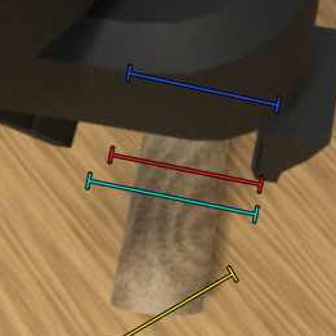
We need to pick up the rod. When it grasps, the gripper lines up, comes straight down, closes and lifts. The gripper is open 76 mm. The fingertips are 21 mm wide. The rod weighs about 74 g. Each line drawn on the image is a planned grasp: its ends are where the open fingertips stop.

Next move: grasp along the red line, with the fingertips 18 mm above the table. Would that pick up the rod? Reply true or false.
true
